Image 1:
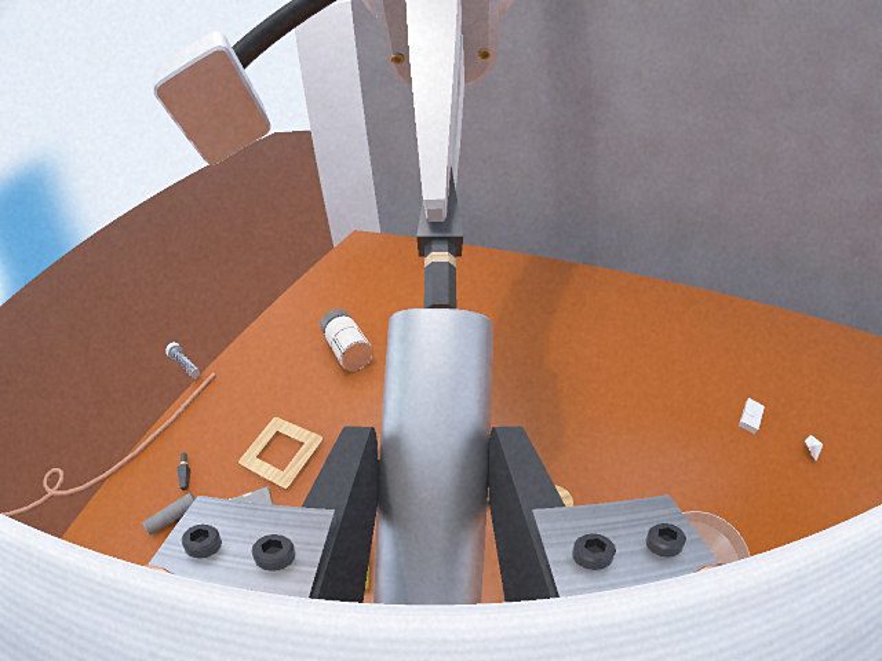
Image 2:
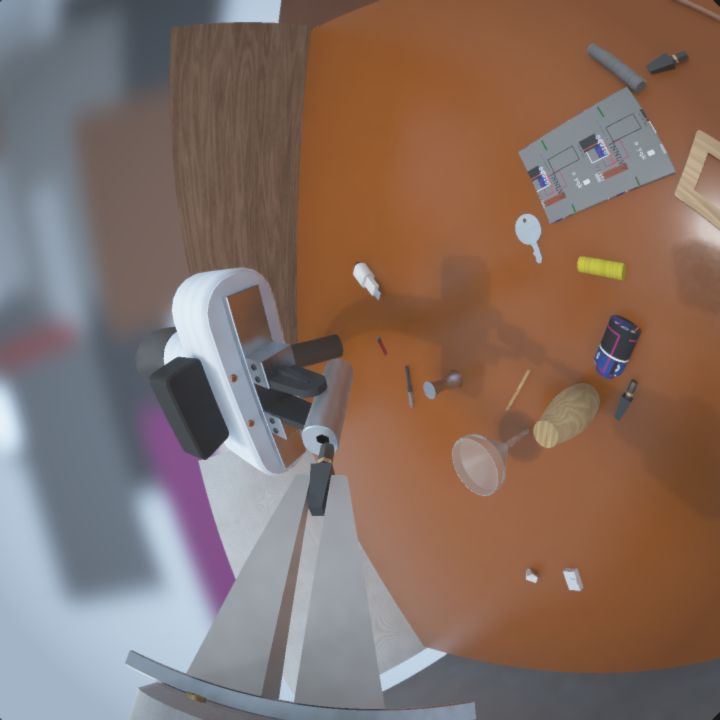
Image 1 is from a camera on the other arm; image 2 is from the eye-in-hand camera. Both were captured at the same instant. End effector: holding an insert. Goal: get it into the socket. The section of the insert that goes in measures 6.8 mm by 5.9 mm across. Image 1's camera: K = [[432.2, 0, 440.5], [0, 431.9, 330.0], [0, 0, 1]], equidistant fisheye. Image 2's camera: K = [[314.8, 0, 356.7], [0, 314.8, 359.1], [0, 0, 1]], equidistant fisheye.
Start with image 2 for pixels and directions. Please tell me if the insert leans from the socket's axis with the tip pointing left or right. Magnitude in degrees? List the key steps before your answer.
Tip at (327, 447)
30 mm back along its center line: (318, 498)
If it were straight, that would be at (314, 500)
The difference has a component of 3.2 px right
At about 2.54 px/mm, that's 3.2 / 2.54 = 1.3 mm
Its tail end leans asin(1.3 / 30) = 2° that way, so its tip points left
Answer: 2° left

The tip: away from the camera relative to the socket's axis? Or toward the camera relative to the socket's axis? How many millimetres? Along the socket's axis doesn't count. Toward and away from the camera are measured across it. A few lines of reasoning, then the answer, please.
Image 2: tip at (327, 447), socket at (322, 439)
Image 1: tip at (440, 309), socket at (433, 323)
Let g be the gap along the axis, d the offset away from image 2's camera, and s the offset to the right in image 2
s ≈ 3.2 mm
In image 2 it looks 2.9 mm out along the axis: 0.73 g + 0.68 d - 0.01 s = 2.9
In image 1 it looks 1.3 mm across the axis (right is positive): 0.92 d + 0.39 s = 1.3
Solving: g = 4.0 mm, d = 0.1 mm
Answer: 0.1 mm away

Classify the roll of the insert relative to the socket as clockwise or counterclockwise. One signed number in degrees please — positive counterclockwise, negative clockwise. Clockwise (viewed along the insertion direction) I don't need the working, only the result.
4

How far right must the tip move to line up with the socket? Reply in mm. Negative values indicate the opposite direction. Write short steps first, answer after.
Tip at (327, 447), socket at (322, 439)
Gap along the axis ≈ 4.0 mm
Pushed straight in, it lands at (329, 441)
Its miss has a component of 6.8 px right
Scale that way ≈ 2.13 px/mm
Offset = 6.8 / 2.13 = 3.2 mm
Answer: -3.2

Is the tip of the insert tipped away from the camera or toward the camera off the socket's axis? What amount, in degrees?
4° away

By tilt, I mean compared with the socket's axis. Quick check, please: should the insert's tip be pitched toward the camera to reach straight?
Yes

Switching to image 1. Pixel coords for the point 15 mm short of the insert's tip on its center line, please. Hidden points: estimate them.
(440, 247)

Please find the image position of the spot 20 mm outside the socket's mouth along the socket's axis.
(438, 234)

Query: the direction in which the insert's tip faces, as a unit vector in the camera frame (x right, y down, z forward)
[0.01, 0.95, -0.32]

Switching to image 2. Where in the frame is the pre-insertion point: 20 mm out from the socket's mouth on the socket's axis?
(314, 472)

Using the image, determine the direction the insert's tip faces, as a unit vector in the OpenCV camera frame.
[0.05, -0.46, 0.89]

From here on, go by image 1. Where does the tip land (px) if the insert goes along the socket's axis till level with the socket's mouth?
(439, 327)

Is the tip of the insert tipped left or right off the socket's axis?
right

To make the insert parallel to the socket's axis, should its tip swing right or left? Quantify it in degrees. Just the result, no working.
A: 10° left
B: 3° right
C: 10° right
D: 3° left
D
